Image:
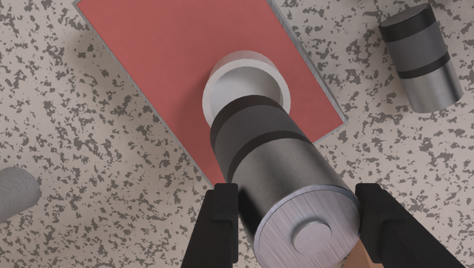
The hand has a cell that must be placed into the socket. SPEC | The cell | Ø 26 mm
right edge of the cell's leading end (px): (288, 127)
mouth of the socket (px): (246, 103)
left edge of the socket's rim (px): (209, 103)
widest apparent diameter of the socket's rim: 74 px
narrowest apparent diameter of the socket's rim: 72 px

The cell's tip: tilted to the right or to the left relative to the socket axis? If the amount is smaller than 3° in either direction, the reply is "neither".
left

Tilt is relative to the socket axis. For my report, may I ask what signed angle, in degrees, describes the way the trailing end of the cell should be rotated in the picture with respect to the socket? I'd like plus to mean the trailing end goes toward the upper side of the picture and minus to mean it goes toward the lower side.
+11°
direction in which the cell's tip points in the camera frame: [-0.24, -0.45, 0.86]
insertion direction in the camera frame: [0.00, -0.28, 0.96]
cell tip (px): (249, 132)
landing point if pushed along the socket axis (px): (247, 111)
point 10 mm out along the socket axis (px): (247, 109)

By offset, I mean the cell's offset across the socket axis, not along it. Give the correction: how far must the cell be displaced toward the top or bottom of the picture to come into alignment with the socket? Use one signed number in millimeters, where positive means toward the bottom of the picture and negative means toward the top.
-3.2 mm
